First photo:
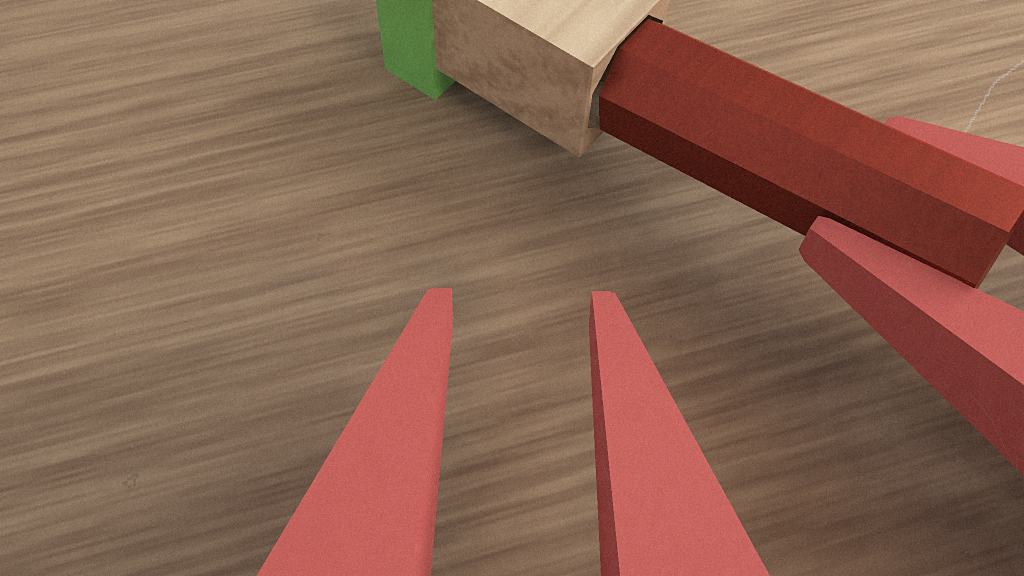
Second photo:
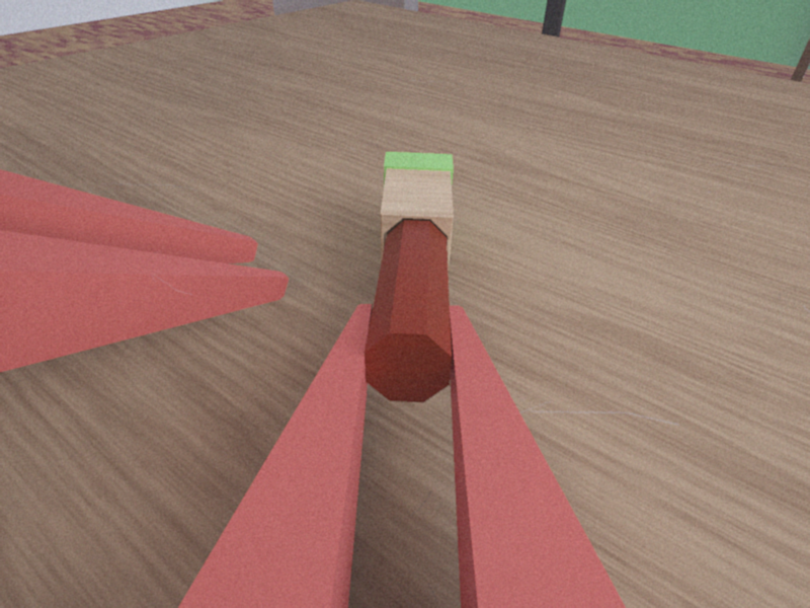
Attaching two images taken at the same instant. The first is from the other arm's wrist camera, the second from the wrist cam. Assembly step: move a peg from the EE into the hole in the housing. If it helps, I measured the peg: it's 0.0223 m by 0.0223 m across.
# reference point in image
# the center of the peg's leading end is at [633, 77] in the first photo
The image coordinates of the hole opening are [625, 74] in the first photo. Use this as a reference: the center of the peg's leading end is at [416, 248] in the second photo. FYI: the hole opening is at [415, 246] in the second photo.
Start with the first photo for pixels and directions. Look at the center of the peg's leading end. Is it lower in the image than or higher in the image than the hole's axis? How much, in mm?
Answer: 0 mm
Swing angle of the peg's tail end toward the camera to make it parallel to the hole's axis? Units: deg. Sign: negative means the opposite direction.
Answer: -6.3
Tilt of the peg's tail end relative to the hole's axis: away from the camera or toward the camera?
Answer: toward
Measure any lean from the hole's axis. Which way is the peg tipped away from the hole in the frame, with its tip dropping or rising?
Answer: dropping
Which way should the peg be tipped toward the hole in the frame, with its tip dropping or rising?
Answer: rising
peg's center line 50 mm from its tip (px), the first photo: [871, 192]
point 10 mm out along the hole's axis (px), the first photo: [668, 99]
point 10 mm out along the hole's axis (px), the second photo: [414, 261]
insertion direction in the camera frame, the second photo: [0.03, -0.62, 0.78]
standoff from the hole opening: 2 mm
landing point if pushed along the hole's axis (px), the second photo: [416, 246]
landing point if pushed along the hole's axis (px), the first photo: [626, 73]
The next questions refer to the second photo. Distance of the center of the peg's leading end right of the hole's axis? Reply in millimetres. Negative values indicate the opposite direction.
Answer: 0
